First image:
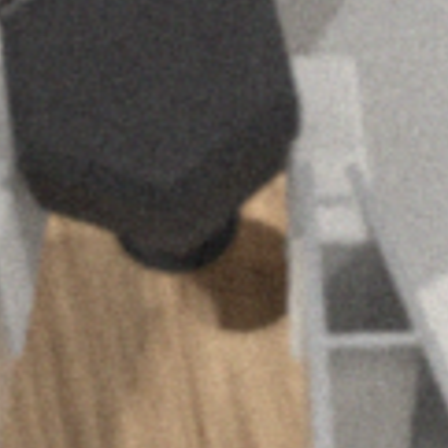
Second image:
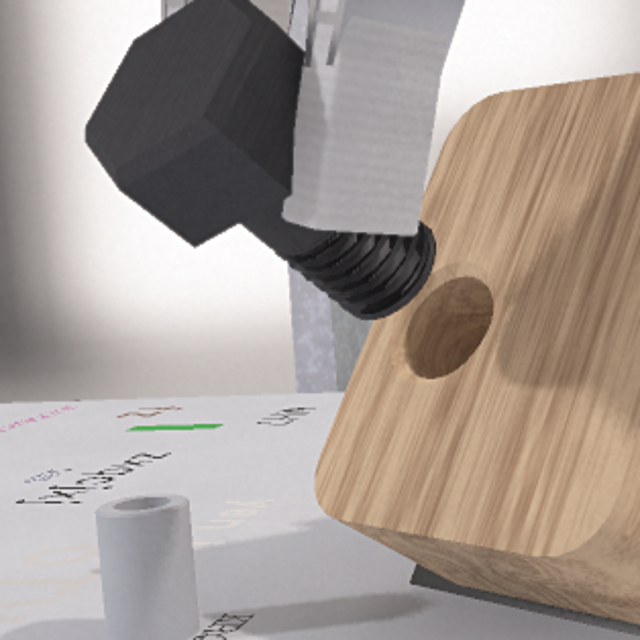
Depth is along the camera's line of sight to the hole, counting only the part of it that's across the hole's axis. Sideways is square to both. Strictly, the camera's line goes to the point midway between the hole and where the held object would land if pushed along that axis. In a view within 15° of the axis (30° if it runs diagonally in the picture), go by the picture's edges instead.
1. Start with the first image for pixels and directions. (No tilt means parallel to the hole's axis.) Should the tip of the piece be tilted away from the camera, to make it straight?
No
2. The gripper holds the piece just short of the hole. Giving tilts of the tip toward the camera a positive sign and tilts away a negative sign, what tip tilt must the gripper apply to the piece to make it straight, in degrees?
+3°
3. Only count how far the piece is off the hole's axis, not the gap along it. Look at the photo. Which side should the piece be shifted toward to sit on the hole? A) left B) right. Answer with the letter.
B
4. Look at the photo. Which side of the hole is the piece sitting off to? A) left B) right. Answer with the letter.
A
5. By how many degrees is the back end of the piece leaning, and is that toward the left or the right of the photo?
3°, toward the left.
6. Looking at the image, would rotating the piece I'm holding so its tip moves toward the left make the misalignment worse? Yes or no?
No
